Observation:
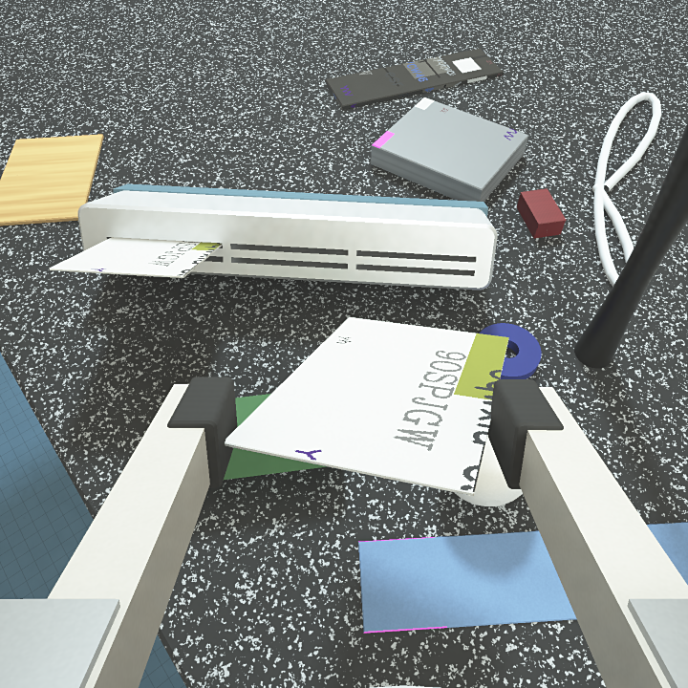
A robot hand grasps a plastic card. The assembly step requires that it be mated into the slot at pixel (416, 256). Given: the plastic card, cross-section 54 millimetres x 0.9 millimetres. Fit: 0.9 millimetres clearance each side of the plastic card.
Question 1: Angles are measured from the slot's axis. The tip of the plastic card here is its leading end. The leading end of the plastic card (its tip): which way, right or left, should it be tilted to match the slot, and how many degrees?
Left, 14°
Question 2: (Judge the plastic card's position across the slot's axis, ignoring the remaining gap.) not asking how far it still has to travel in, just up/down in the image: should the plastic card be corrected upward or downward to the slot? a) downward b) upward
b
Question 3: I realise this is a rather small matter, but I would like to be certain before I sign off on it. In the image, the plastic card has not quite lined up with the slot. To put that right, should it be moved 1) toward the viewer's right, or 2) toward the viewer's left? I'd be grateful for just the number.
2
